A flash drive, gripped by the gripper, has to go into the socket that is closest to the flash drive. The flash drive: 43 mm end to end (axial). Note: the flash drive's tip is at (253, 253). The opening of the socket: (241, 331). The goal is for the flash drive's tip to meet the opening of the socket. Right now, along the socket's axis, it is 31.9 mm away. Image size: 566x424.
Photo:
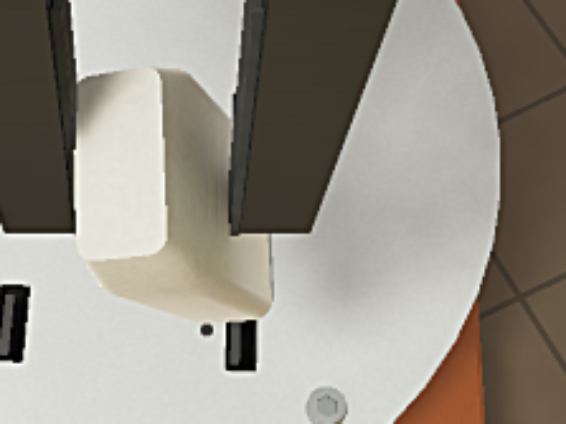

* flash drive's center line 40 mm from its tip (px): (132, 172)
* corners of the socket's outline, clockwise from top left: (226, 292), (258, 293), (256, 372), (224, 371)
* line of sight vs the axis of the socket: 17 degrees
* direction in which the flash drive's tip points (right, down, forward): [0.34, 0.14, 0.93]
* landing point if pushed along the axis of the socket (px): (241, 332)
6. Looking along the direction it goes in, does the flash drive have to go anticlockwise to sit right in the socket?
No
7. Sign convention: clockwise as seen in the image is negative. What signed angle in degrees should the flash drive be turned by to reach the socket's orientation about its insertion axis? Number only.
-3
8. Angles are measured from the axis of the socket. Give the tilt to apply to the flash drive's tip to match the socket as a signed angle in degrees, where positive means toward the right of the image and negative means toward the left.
-16°
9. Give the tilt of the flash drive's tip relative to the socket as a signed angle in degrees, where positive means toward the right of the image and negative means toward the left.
+16°
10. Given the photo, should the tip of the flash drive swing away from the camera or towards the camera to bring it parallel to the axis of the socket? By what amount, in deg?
towards, 14 degrees
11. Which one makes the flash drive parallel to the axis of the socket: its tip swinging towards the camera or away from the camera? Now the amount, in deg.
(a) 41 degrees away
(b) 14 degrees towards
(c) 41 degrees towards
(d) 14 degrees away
b
